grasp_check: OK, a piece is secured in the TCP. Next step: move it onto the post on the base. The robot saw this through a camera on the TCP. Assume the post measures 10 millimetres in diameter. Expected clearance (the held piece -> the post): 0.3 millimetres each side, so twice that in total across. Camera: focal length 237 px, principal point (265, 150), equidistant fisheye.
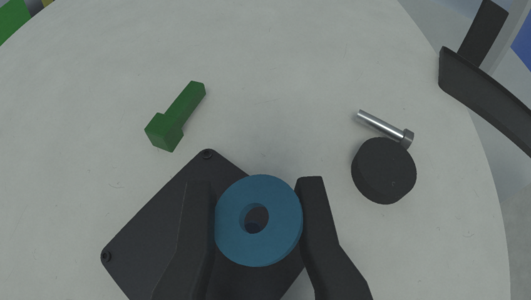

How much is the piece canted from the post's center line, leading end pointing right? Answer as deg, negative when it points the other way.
21.2

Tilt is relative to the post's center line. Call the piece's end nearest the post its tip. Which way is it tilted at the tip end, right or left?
right

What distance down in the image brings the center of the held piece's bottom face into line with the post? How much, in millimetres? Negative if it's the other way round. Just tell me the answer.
0

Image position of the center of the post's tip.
(251, 231)

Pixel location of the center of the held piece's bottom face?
(258, 221)

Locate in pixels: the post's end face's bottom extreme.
(251, 240)

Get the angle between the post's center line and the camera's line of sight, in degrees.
14.3

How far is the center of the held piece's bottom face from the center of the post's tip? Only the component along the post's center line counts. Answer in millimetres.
Hard to tell from nearly end-on: roughly 8 to 19 mm. A look from the side would help.

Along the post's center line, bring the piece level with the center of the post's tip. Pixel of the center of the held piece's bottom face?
(258, 230)
